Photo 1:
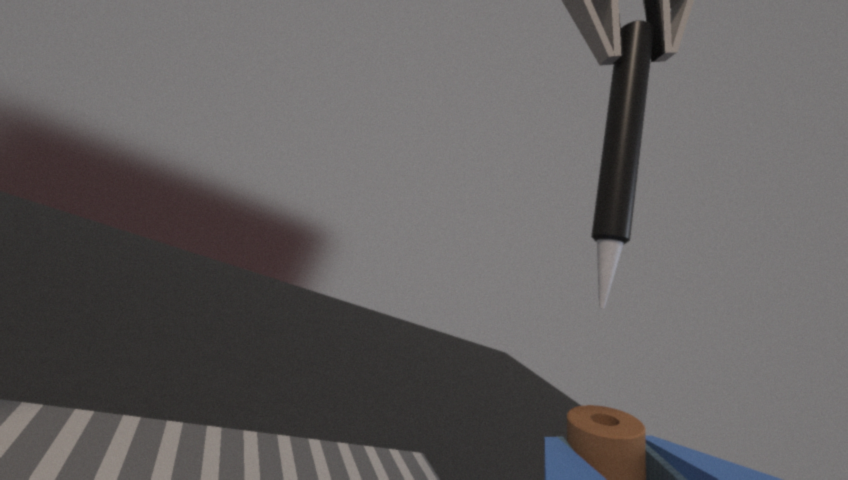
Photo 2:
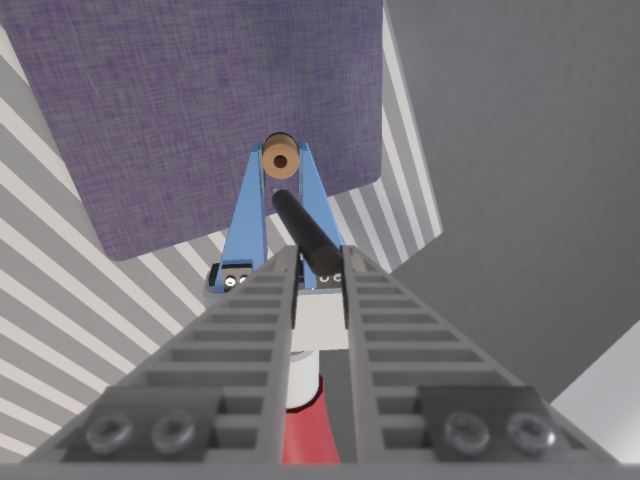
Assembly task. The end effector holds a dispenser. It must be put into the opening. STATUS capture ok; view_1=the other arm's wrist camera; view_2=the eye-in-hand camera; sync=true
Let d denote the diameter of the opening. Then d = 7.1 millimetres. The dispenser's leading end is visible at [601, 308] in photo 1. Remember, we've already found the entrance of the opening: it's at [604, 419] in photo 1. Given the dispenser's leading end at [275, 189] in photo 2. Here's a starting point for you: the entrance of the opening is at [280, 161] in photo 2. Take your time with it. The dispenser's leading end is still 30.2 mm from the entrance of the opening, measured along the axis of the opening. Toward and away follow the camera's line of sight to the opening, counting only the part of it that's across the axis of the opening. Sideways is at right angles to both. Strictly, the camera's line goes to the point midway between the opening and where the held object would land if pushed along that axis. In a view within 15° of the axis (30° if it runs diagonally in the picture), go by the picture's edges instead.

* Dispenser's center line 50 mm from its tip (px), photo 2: [300, 225]
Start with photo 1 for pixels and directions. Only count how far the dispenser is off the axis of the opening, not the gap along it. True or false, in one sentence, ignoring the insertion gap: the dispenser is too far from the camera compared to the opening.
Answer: False, it is not too far from the camera.
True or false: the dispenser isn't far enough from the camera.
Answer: True
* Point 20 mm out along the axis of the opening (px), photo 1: [604, 344]
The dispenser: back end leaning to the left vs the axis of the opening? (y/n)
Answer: No
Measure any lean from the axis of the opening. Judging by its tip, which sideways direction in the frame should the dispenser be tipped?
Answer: Right
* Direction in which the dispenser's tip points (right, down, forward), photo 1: [-0.19, 0.97, -0.14]
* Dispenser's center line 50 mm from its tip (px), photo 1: [623, 128]
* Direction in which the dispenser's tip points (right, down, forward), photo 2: [-0.27, -0.35, 0.89]
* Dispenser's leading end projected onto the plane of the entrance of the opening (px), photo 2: [275, 167]
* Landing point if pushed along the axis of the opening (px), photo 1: [601, 425]
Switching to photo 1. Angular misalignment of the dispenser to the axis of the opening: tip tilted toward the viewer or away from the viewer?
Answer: Toward
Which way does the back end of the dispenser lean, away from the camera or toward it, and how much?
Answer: Away from the camera, 12 degrees.
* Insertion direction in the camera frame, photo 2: [-0.09, -0.48, 0.87]
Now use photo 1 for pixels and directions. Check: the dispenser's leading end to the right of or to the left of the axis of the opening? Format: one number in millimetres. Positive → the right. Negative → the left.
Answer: -0.7
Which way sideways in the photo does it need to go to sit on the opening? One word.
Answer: right
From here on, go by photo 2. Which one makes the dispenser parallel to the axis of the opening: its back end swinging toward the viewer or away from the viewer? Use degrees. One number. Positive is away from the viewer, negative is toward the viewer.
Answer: +8
